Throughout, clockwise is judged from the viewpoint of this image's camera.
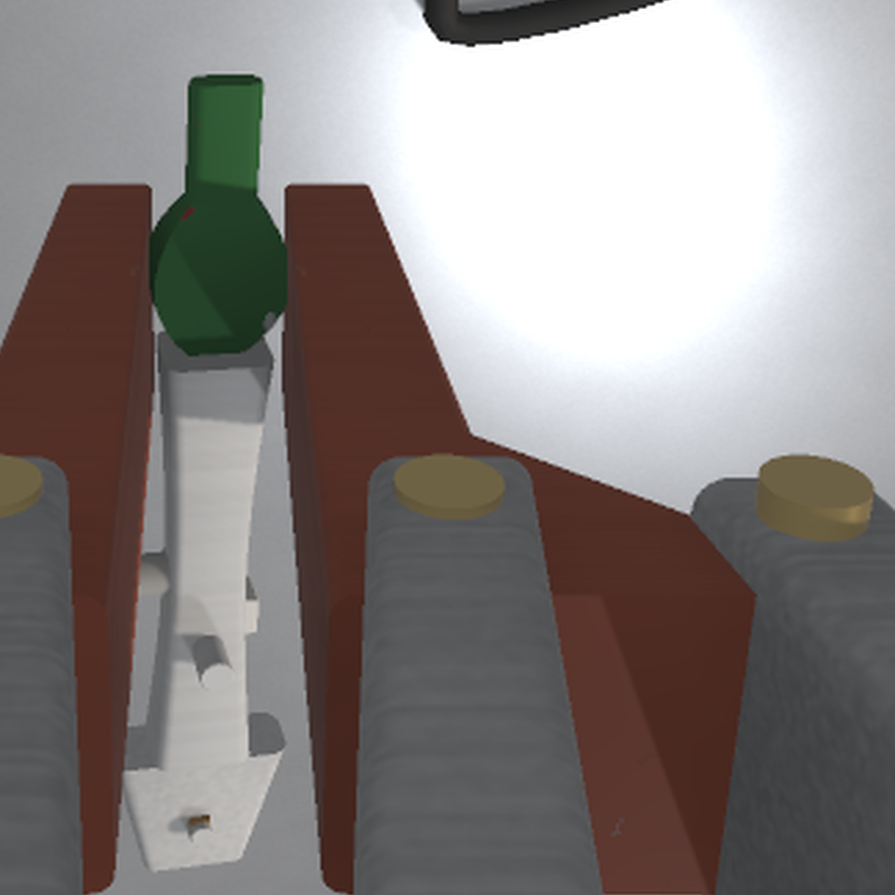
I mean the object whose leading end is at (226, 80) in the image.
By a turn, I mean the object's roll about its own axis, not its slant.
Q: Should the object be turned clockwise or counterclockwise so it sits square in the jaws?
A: Clockwise

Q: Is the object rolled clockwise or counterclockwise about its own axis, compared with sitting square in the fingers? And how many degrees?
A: 12° counterclockwise
